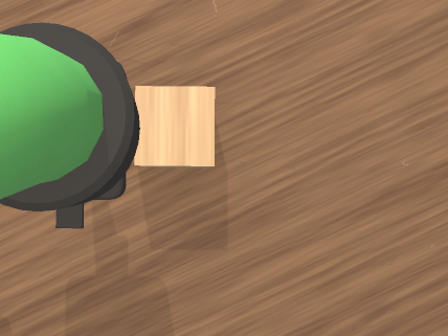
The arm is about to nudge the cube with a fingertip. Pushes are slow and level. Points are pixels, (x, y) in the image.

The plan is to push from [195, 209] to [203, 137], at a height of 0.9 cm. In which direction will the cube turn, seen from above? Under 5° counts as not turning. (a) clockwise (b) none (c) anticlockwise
c
